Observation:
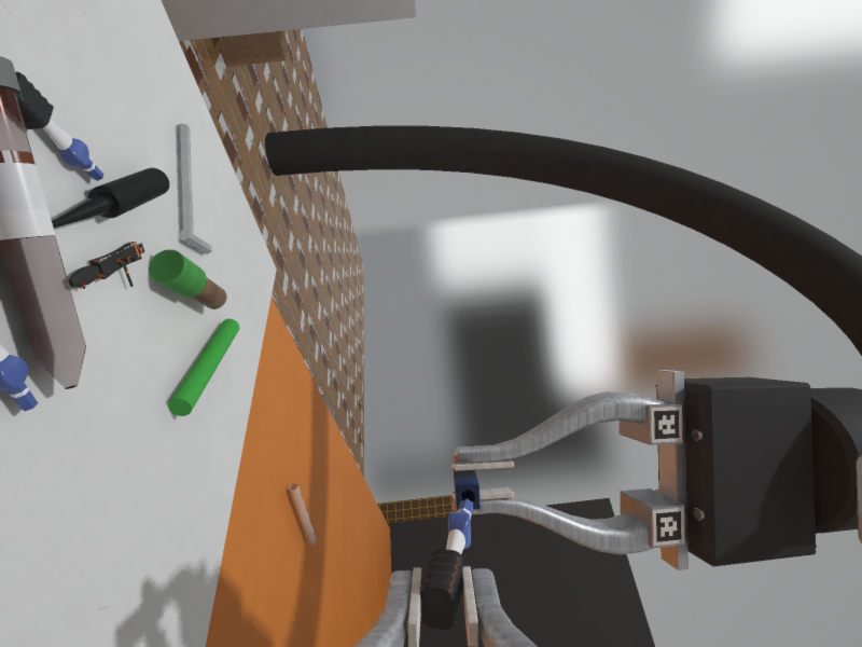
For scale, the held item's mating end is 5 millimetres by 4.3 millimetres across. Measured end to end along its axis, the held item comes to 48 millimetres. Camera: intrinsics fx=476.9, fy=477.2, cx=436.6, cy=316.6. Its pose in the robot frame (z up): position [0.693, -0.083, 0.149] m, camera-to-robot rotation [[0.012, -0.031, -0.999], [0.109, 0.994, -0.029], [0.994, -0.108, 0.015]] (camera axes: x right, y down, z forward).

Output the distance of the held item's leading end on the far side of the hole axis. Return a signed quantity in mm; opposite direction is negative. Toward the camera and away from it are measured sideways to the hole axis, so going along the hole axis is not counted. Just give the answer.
-1.6
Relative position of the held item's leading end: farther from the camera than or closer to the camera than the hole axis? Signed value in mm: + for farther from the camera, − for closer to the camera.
-1.6
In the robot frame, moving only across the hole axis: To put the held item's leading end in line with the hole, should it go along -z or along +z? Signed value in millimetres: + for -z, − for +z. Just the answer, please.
-1.0
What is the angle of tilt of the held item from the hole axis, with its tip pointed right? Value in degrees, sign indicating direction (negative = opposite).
+15
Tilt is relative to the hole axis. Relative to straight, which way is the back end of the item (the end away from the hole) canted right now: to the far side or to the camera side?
Far side
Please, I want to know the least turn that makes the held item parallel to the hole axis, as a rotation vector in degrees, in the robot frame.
[0, -14, -10]
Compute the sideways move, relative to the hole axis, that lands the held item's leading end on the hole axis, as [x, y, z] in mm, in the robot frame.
[0.0, 1.5, 1.0]
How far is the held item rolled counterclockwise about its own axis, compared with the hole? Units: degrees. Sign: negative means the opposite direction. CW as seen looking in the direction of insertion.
-1
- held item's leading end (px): (467, 505)
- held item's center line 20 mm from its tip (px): (456, 540)
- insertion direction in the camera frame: [0.00, 0.03, 1.00]
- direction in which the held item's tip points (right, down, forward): [0.22, -0.17, 0.96]
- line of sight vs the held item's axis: 32°
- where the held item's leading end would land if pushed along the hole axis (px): (465, 493)
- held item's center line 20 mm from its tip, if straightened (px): (471, 528)
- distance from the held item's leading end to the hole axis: 1.8 mm
